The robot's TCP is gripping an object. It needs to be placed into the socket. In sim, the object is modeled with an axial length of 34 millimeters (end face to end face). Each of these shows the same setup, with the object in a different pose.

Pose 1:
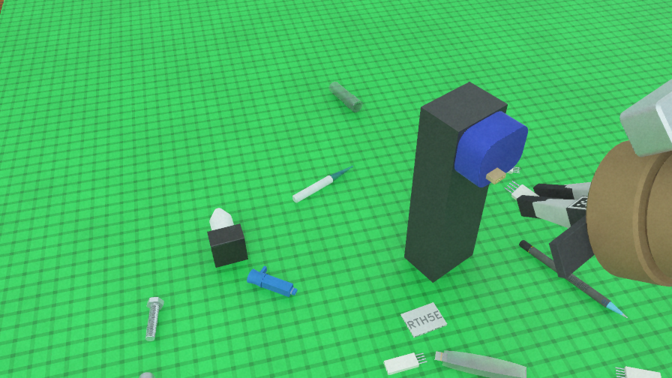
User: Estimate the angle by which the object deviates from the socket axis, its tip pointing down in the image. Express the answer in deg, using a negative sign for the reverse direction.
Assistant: -1.3
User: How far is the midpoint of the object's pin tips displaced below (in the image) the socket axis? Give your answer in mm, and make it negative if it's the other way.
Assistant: 0
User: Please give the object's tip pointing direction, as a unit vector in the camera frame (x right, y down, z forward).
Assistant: [-0.61, -0.56, 0.56]

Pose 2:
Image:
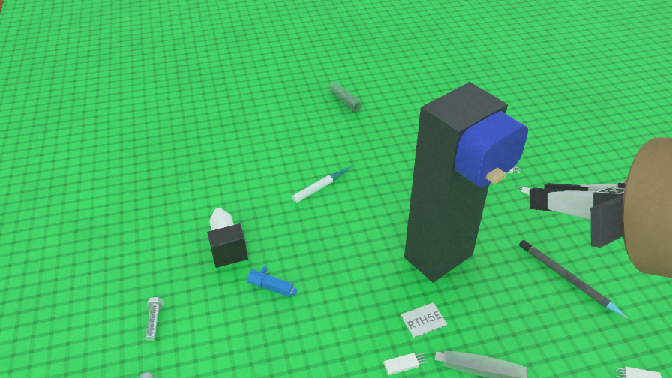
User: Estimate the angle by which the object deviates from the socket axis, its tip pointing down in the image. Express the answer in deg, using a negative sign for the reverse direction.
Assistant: 9.3
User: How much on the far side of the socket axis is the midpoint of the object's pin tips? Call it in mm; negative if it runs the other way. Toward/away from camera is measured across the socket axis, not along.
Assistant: 6
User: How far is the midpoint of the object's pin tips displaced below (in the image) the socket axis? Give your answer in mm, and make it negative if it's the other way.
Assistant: -3
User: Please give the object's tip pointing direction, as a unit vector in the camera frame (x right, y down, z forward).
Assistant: [-0.54, -0.33, 0.77]

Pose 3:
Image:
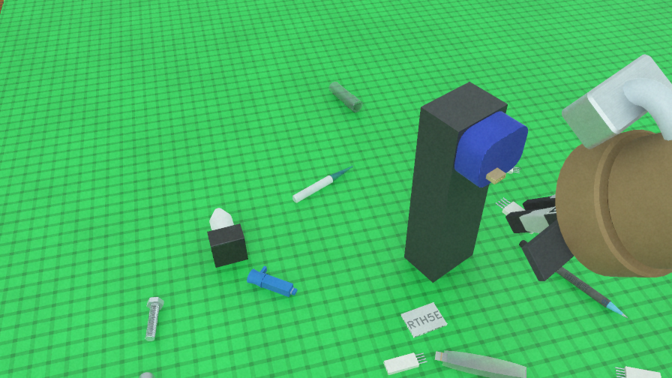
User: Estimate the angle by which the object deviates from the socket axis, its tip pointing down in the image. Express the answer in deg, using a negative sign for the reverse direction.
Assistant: -1.5
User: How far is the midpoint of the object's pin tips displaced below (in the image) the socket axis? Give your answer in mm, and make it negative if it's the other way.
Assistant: 13
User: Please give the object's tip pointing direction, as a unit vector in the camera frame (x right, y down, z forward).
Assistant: [-0.63, -0.57, 0.53]

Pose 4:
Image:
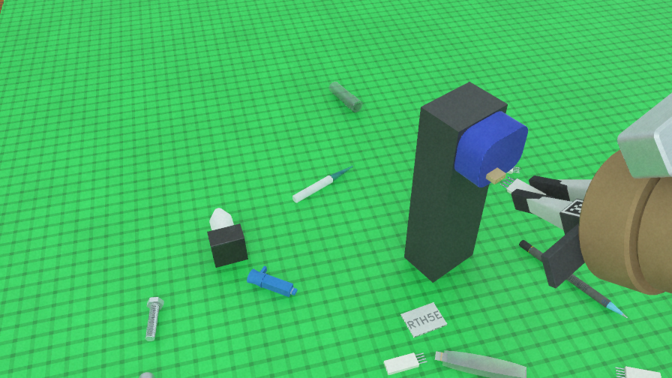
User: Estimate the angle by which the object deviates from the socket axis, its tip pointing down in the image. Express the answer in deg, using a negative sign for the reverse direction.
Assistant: 4.4
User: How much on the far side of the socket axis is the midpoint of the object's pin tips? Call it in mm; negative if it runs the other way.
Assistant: 1
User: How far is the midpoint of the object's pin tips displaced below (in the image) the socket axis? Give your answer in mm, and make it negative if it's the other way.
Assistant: -1
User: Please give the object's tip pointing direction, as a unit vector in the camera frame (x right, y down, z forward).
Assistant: [-0.55, -0.43, 0.71]

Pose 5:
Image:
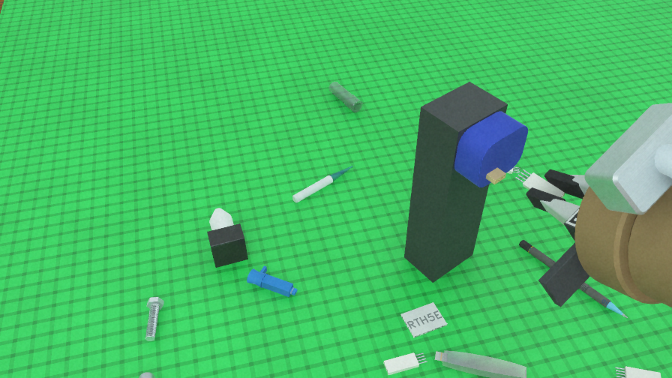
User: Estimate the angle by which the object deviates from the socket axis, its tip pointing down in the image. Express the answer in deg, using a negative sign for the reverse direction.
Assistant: 0.6
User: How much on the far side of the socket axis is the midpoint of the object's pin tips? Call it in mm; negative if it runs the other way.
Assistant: -4
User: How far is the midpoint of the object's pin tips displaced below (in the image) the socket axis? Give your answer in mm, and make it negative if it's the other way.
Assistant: -11
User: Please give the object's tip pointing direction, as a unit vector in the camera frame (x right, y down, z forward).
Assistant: [-0.63, -0.54, 0.56]

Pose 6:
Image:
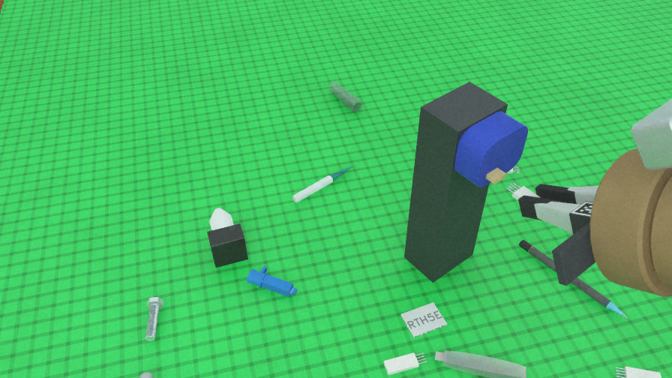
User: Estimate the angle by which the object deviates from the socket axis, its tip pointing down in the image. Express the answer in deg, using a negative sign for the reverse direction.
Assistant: 0.0
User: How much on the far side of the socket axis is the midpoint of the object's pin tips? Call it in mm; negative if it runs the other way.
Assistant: 0
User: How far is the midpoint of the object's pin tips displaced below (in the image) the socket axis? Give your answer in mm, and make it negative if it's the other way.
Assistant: 0
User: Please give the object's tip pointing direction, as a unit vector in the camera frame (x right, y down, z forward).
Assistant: [-0.62, -0.54, 0.57]

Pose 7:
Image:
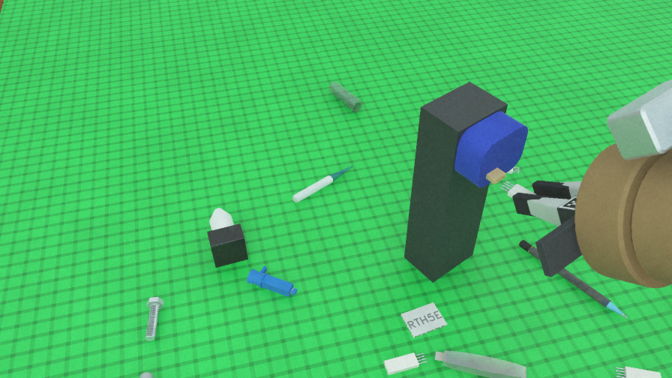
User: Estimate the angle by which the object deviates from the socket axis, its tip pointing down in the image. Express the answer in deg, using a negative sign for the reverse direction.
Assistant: 5.0
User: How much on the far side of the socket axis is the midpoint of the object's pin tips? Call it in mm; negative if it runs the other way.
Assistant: 0
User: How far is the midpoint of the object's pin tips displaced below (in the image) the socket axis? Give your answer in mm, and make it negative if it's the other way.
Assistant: 2
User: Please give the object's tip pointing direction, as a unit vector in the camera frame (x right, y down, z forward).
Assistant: [-0.71, -0.49, 0.50]
